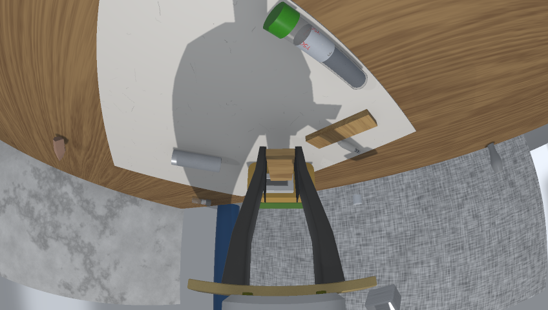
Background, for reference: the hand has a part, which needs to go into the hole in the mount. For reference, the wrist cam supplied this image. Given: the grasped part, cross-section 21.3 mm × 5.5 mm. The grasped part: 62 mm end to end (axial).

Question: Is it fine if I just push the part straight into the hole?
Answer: No. Swing the part's tail end 2° right, pivoting on its tip. Shift the part 4.2 mm left. Then push it straight in.
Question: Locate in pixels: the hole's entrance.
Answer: (276, 182)
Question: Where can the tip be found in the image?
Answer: (281, 178)
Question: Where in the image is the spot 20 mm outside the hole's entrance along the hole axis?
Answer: (277, 176)
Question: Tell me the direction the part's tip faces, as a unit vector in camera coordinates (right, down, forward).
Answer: [0.04, 0.42, 0.91]
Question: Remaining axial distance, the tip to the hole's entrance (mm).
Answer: Hard to tell from this far: about 0 to 19 mm. A closer look would help.
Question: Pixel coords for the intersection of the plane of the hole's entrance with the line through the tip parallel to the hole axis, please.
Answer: (280, 182)
